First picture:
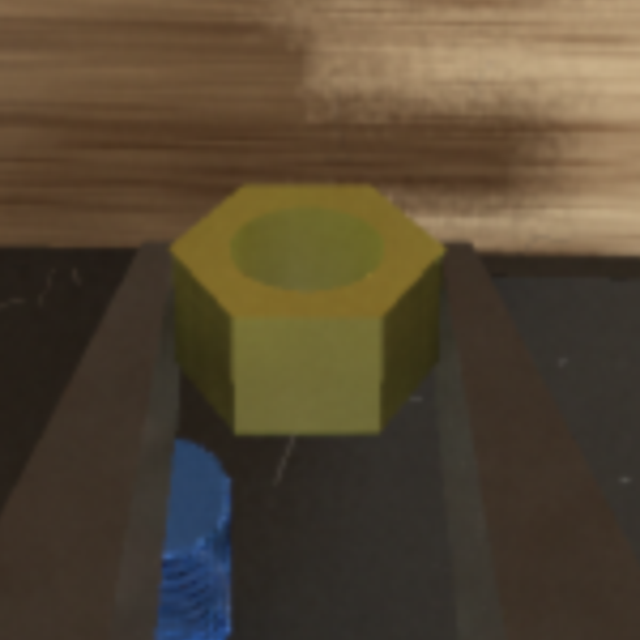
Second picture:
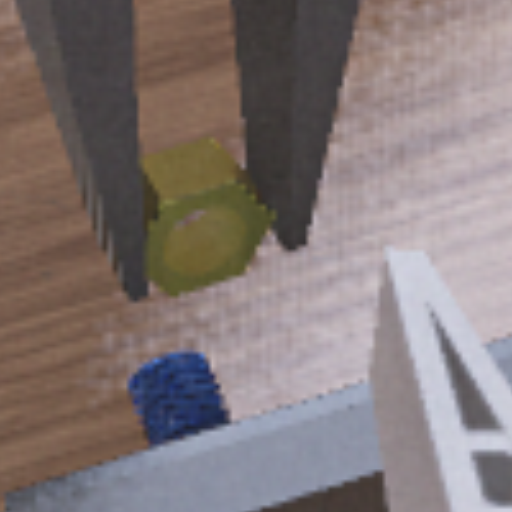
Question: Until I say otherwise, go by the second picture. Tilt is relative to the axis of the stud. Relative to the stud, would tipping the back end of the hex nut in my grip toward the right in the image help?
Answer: Yes
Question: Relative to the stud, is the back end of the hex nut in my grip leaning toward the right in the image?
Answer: No
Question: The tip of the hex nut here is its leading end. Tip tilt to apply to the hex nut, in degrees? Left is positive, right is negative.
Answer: +5°
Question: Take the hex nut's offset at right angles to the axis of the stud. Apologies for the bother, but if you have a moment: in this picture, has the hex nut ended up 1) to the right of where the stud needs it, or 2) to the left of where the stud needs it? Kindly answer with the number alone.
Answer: 1
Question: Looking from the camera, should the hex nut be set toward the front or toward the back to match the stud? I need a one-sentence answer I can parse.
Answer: It should be set toward the front.
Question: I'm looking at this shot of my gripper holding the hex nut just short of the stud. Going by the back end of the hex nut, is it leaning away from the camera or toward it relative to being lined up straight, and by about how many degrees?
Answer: Away from the camera, 16°
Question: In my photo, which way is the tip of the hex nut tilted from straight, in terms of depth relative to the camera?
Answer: Toward the camera
